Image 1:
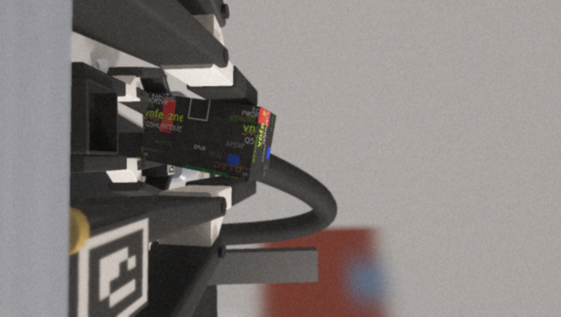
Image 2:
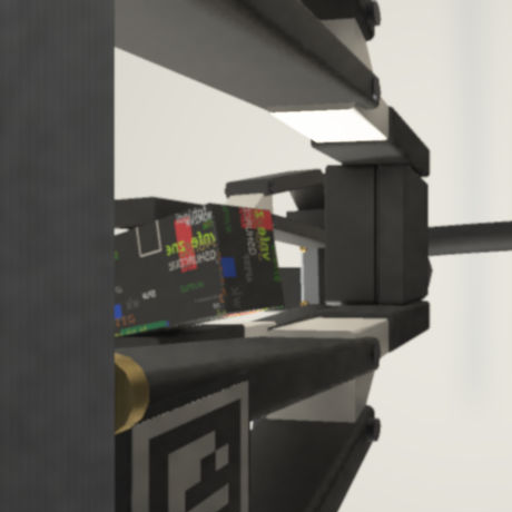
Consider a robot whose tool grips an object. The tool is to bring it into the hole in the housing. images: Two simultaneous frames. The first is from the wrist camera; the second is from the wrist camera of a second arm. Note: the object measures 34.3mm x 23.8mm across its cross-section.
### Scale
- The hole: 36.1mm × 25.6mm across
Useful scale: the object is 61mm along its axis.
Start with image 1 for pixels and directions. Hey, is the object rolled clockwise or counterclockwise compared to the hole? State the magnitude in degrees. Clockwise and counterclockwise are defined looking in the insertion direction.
1° counterclockwise
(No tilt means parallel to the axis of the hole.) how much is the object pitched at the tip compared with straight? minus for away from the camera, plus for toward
-18°
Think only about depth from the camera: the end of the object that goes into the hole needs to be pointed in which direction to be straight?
Toward the camera
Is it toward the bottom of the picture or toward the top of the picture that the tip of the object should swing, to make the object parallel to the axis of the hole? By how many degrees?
8° down
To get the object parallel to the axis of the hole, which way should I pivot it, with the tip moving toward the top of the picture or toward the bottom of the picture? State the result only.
down
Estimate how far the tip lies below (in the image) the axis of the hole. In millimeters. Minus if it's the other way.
5.2
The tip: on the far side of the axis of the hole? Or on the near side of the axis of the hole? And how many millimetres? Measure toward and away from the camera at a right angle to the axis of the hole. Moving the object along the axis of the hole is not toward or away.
5.7 mm to the near side
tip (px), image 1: [159, 128]
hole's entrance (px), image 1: [104, 119]
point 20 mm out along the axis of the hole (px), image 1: [139, 119]
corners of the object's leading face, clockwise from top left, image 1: [149, 92], [178, 101], [169, 159], [138, 158]
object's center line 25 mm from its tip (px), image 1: [199, 135]
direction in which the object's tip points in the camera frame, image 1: [-0.95, -0.17, 0.27]
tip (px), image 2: [250, 257]
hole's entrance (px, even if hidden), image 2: [343, 237]
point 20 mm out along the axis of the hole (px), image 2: [281, 238]
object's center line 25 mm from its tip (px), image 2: [197, 271]
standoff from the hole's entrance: 33.4 mm
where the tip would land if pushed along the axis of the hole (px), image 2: [349, 257]
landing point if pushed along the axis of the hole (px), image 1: [98, 129]
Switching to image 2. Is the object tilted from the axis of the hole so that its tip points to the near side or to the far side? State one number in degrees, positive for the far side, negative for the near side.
-16
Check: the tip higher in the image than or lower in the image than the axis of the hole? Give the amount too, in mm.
6.1 mm lower
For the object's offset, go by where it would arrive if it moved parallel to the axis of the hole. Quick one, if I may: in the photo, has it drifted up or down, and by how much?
Down, 6.1 mm
